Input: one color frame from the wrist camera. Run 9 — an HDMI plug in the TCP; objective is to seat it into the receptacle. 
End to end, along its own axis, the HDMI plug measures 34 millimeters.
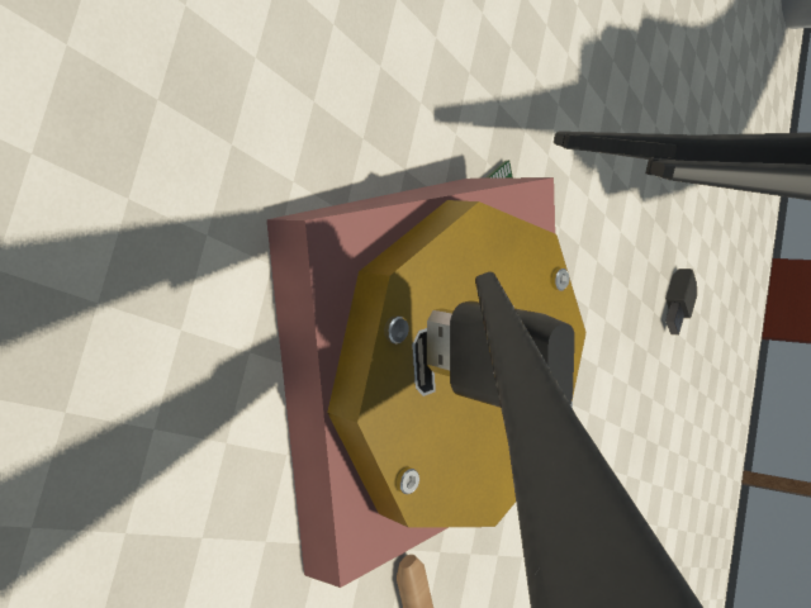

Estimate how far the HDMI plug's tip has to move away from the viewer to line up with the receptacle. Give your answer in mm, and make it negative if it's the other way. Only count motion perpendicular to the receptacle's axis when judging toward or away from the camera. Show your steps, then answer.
Tip at [433, 340], receptacle at [423, 362]
Gap along the axis ≈ 6.9 mm
Pushed straight in, it lands at [411, 336]
Its miss has a component of 17.4 px toward the viewer
Scale that way ≈ 3.07 px/mm
Offset = 17.4 / 3.07 = 5.7 mm
So: 5.7

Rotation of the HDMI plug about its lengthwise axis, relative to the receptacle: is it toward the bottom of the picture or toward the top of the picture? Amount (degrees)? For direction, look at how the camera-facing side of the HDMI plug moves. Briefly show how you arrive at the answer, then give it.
Across its tip, its midline runs from [433, 309] to [433, 371]
Matched to the receptacle, that would run from [432, 309] to [435, 371]
So it's rolled about 4° toward the top of the picture
So: Up, 4 degrees

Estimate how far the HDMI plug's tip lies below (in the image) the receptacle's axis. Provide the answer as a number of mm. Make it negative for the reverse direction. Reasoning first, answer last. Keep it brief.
Tip at [433, 340], receptacle at [423, 362]
Gap along the axis ≈ 6.9 mm
Pushed straight in, it lands at [411, 336]
Its miss has a component of 23.4 px toward the top of the picture
Scale that way ≈ 4.39 px/mm
Offset = 23.4 / 4.39 = 5.3 mm
So: -5.3

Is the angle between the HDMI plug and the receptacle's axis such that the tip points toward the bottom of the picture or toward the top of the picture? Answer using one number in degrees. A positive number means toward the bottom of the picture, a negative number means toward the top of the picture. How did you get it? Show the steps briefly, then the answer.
Tip at [433, 340]
30 mm back along its center line: [543, 366]
If it were straight, that would be at [543, 364]
The difference has a component of 2.5 px toward the bottom of the picture
At about 5.15 px/mm, that's 2.5 / 5.15 = 0.5 mm
Its rear end leans asin(0.5 / 30) = 1° that way, so its tip points toward the top of the picture
So: -1

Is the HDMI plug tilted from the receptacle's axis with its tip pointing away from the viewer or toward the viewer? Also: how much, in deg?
0 degrees

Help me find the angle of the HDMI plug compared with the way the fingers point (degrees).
42 degrees

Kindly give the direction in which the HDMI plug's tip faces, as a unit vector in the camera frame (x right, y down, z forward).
[-0.69, -0.13, 0.71]

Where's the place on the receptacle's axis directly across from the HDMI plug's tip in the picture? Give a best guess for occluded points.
[445, 368]
